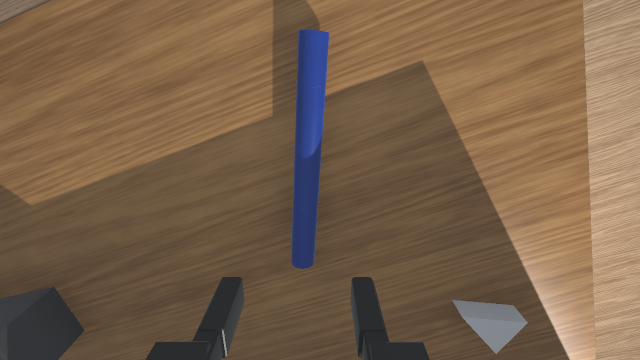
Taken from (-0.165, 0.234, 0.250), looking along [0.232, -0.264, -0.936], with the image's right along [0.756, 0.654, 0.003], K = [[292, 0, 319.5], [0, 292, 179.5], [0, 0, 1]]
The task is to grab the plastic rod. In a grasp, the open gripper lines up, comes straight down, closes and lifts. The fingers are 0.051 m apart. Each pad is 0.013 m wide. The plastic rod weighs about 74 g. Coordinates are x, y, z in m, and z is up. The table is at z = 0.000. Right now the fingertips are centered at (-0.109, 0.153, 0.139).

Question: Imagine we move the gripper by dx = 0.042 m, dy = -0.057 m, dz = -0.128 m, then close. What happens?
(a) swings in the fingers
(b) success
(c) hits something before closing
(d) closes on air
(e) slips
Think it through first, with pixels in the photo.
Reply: Open fingertips: (276, 255) and (329, 256)
Their height above the table: 0.011 m
Way in: clear.
The fingers overlap it by 0.012 m from their tips.
Width at the pads: 0.023 m
Once gripped, the pads press on it head-on.
Weight: about 74 g
Center of mass: (307, 162), 0.097 m horizontally from the middle of where it's gripped
The pads can hold that.
Answer: b

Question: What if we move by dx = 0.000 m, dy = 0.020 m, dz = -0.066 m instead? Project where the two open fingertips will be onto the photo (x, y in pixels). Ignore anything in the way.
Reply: (285, 202) and (361, 202)

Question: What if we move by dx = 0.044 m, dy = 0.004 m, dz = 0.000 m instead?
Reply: (318, 330) and (419, 330)

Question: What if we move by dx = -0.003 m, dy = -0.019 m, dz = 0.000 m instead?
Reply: (216, 310) and (320, 311)

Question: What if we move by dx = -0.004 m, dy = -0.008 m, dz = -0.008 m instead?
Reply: (231, 283) and (332, 283)
